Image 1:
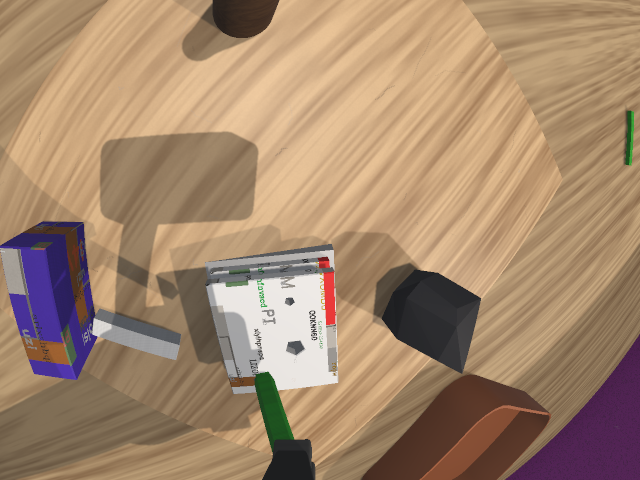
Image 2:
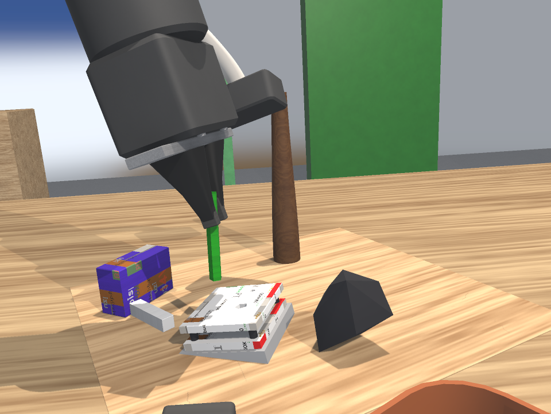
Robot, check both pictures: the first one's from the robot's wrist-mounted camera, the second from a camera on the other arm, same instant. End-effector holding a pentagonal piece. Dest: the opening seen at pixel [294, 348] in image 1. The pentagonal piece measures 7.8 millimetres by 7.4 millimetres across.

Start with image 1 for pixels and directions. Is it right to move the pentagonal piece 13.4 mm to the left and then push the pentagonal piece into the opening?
Not yet. That move goes the wrong way. Tilt the pentagonal piece's rear end 10° to the left, pivoting on its tip. Shift the pentagonal piece 13.4 mm to the right. Then push it straight in.
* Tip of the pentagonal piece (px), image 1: [263, 379]
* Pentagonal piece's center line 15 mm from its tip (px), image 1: [271, 406]
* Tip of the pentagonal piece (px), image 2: [216, 278]
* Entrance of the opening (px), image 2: [240, 305]
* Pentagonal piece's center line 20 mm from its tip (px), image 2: [214, 249]
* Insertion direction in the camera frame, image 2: [0.19, 0.96, 0.21]
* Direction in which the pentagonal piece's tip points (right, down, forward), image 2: [0.02, 0.97, 0.25]
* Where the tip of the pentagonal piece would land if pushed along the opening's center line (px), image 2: [222, 306]
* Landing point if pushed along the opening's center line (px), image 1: [263, 349]
